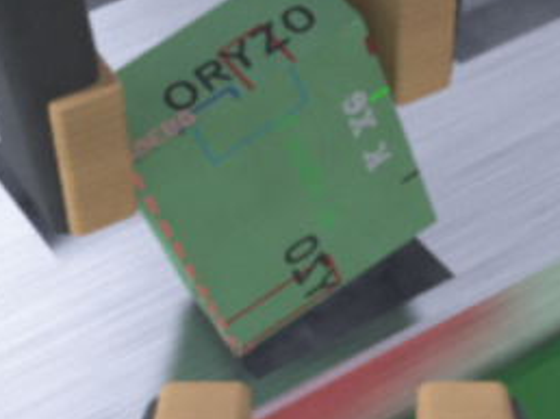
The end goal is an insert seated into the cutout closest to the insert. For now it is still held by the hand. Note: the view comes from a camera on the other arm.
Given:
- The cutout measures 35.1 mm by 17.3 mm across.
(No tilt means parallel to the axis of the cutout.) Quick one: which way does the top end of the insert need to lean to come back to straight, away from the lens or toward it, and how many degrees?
Away from the lens, 4.1°
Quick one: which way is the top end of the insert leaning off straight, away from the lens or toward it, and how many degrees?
Toward the lens, 4.1°
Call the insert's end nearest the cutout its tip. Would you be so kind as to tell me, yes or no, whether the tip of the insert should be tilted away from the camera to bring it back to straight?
No
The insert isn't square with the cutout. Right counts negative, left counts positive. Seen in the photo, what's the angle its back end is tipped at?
16.1°
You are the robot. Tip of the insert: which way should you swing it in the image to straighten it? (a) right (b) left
b
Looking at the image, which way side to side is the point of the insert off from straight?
Right
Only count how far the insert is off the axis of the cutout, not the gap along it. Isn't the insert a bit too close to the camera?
No
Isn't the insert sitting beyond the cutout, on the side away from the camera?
Yes
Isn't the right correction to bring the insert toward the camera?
Yes
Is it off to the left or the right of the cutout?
left
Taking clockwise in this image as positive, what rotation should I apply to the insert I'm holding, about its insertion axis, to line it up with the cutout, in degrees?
-3.5°
